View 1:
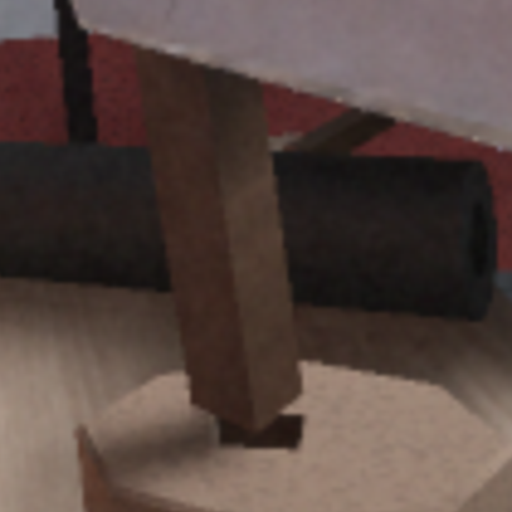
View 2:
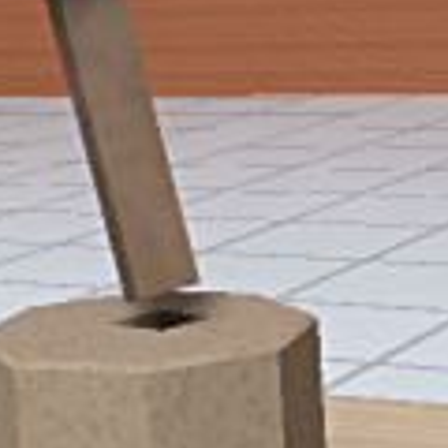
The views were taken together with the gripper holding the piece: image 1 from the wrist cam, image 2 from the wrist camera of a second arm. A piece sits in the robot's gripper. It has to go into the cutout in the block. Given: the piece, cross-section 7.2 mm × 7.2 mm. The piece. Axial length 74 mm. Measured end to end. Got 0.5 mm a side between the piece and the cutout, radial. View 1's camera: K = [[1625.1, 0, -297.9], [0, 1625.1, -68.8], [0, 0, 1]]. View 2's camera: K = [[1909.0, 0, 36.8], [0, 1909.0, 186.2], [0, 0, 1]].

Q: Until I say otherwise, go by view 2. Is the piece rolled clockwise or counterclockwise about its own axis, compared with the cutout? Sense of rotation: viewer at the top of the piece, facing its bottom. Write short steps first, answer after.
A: Across its bottom, its midline runs from (132, 302) to (193, 286)
Matched to the cutout, that would run from (140, 300) to (185, 288)
So it's rolled about 31° clockwise
=> Clockwise
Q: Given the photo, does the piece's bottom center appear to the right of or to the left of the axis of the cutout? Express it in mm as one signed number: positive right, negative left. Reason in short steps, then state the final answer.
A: Bottom at (162, 294), cutout at (161, 320)
Gap along the axis ≈ 2.8 mm
Pushed straight in, it lands at (164, 319)
Its miss has a component of 3.6 px right
Scale that way ≈ 9.09 px/mm
Offset = 3.6 / 9.09 = 0.4 mm
=> 0.4
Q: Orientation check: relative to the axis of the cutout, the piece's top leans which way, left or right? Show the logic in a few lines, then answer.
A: Bottom at (162, 294)
30 mm back along its center line: (93, 32)
If it were straight, that would be at (145, 22)
The difference has a component of 52.8 px left
At about 9.14 px/mm, that's 52.8 / 9.14 = 5.8 mm
Its top leans asin(5.8 / 30) = 11° that way, so its bottom points right
=> Left
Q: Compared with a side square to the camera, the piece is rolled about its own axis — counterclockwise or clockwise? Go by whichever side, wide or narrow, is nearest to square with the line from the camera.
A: Counterclockwise
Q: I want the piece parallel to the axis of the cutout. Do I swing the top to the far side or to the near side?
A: Near side
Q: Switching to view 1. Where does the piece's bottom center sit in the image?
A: (247, 400)
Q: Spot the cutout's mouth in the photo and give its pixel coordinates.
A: (256, 429)
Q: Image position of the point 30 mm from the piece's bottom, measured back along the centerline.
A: (204, 116)
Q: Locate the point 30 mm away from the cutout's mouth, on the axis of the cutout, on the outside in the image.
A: (227, 113)
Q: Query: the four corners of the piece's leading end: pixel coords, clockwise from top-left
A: (191, 406), (237, 367), (303, 393), (257, 435)
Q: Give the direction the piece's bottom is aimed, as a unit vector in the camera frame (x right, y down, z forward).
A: [0.23, 0.92, 0.33]
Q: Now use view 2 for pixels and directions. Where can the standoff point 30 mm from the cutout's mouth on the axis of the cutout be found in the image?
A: (143, 48)
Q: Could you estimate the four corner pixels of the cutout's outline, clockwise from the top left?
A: (109, 323), (159, 309), (212, 317), (162, 331)
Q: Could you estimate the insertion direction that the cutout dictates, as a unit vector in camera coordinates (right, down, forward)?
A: [0.07, 0.99, 0.14]
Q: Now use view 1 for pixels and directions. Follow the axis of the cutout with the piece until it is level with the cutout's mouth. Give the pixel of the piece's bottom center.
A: (250, 429)
